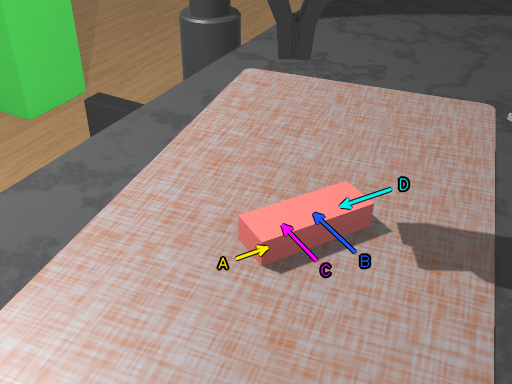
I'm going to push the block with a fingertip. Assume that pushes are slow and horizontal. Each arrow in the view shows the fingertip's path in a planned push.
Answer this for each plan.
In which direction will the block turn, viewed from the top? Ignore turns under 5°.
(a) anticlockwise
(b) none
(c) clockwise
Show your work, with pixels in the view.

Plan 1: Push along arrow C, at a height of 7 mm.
Center of mass: (306, 220)
Path: (316, 260) to (283, 225)
Looking along the push, its line passes 16 mm left of the center of mass.
Pushing on the left turns it clockwise.
Answer: c
